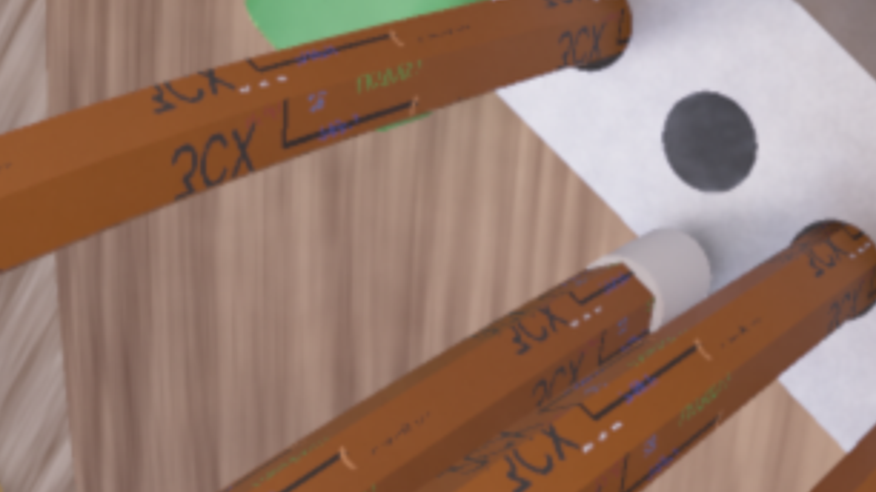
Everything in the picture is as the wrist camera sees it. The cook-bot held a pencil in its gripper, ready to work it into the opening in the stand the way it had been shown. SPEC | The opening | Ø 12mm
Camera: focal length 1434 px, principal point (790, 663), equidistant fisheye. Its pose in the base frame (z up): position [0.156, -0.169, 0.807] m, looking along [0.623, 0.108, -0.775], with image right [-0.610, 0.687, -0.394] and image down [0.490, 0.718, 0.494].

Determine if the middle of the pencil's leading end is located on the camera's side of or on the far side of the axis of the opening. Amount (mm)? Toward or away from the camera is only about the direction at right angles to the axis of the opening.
far side, 11.5 mm

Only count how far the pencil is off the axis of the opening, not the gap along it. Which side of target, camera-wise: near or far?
Far.

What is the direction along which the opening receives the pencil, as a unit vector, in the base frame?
[0.00, 0.00, -1.00]

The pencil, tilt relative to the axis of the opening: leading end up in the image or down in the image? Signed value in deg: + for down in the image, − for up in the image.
-0.8

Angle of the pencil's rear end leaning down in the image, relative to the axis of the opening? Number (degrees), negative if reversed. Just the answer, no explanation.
0.8

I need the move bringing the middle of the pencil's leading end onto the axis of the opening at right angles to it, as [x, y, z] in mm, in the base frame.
[-14.6, -6.7, 0.0]

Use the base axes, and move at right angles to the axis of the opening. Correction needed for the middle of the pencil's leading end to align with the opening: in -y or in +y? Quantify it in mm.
-y, 6.7 mm

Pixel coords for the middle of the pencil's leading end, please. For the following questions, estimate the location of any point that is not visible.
(674, 268)

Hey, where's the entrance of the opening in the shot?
(709, 142)

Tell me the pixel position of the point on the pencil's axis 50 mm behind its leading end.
(412, 436)

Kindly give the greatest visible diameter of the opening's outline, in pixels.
105 px

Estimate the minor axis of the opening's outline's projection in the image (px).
94 px

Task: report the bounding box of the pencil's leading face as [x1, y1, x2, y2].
[642, 233, 706, 302]

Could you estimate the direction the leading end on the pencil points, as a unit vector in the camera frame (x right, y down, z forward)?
[0.40, -0.51, 0.76]

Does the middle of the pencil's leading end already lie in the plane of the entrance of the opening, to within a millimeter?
yes

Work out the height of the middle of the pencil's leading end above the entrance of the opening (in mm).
0.3 mm

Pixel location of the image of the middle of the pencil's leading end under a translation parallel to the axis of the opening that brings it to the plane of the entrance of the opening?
(675, 267)
